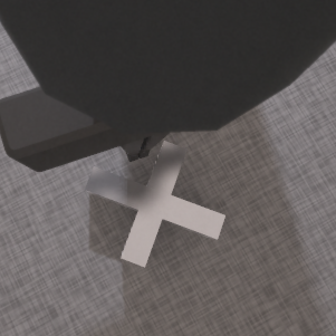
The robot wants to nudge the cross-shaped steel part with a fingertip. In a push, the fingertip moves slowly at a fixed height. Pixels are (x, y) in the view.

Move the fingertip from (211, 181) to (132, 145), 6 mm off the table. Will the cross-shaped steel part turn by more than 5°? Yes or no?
Yes
